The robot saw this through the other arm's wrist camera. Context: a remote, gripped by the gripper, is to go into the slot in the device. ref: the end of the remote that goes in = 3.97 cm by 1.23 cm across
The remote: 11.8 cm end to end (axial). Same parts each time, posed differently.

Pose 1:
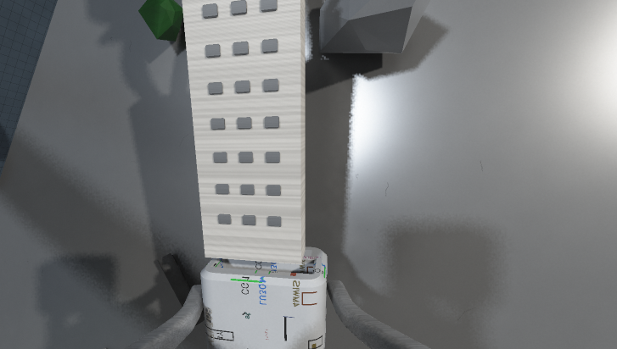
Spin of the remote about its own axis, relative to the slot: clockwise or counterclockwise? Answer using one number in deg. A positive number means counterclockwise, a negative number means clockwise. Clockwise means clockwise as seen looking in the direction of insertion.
-1.2
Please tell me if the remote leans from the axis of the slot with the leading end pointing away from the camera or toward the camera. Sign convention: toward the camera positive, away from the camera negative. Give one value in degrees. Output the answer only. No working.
-0.6
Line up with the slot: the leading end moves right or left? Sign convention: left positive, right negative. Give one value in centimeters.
-0.4
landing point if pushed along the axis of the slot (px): x=255, y=264
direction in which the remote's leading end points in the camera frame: [0.03, 0.97, 0.26]

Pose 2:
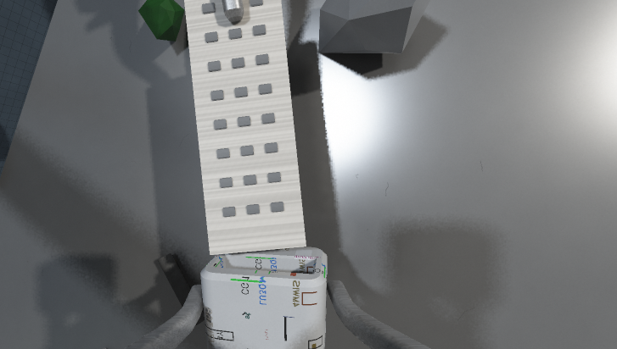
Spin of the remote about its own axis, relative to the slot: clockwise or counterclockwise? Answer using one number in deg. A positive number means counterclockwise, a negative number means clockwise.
8.0
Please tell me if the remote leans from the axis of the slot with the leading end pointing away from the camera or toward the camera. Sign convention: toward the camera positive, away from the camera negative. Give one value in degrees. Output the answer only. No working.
14.6
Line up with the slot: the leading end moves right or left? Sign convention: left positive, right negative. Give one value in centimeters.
-0.2
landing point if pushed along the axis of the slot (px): x=259, y=261
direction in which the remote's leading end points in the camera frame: [0.10, 0.99, 0.00]

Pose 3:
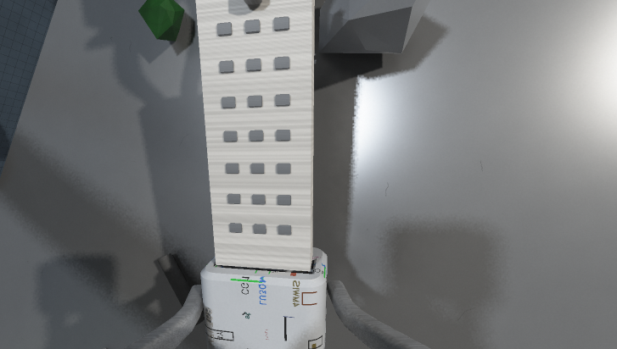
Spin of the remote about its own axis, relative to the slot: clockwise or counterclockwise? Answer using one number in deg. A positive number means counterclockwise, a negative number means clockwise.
0.0
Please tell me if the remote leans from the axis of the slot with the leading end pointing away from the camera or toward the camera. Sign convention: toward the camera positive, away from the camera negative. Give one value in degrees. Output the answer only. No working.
0.0
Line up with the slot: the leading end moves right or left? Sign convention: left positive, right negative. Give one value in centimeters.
0.0
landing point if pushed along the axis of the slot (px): x=264, y=261
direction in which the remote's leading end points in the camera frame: [0.03, 0.97, 0.25]

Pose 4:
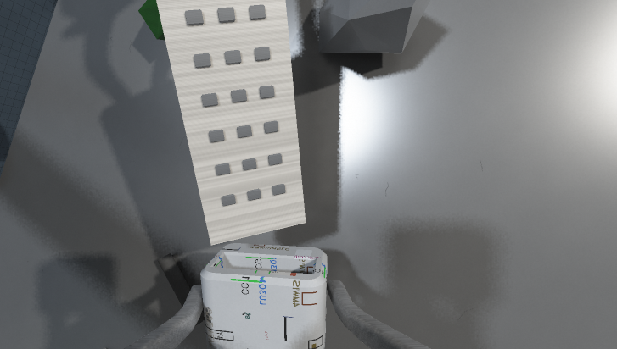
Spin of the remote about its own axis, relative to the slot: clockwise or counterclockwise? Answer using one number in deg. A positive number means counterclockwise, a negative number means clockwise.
26.7
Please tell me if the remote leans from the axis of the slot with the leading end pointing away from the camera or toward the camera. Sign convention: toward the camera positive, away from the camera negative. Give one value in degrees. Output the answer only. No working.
-7.0
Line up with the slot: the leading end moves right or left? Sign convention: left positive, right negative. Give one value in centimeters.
-0.3
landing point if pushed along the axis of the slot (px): x=257, y=260
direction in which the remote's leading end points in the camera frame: [0.12, 0.92, 0.36]

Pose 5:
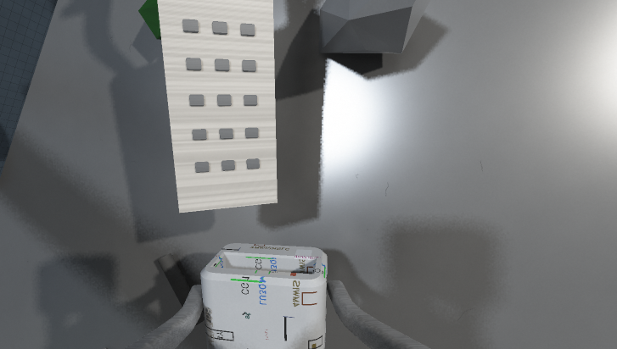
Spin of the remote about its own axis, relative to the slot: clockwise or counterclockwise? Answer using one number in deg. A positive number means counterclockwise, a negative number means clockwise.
29.4
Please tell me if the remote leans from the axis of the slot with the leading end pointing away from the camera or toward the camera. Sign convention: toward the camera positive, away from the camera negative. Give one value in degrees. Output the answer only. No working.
0.0
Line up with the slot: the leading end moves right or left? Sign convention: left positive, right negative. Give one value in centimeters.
-1.4
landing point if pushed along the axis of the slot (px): x=231, y=259
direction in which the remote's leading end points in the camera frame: [0.03, 0.97, 0.25]

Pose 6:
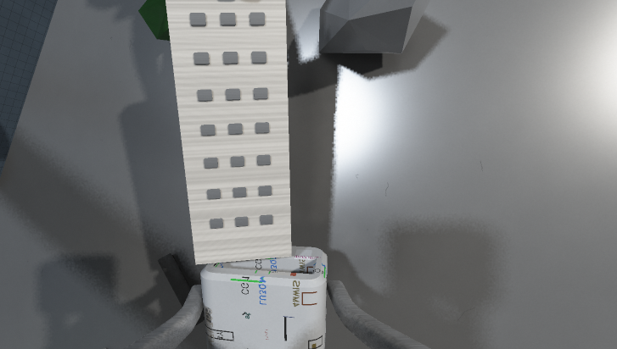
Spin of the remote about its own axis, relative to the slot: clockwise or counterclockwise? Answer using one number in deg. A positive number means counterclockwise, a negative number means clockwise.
18.2
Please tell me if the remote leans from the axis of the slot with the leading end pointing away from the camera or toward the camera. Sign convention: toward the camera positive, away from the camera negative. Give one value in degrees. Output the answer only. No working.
-0.9
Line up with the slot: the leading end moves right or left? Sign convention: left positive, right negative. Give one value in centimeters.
-0.9
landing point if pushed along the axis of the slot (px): x=244, y=260
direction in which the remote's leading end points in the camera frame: [0.04, 0.96, 0.26]
